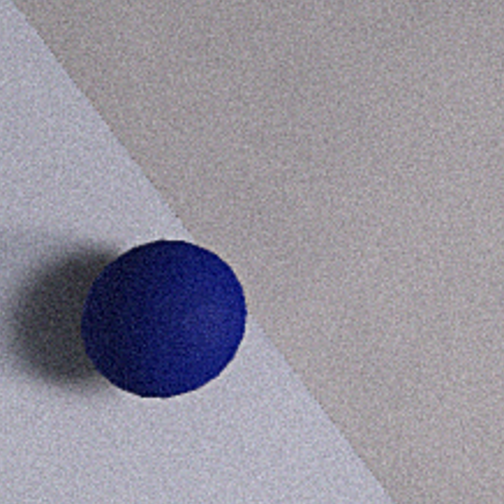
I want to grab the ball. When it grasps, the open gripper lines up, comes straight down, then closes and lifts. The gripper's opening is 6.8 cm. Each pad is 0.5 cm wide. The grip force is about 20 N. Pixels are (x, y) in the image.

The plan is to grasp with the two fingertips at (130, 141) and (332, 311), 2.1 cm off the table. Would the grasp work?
No
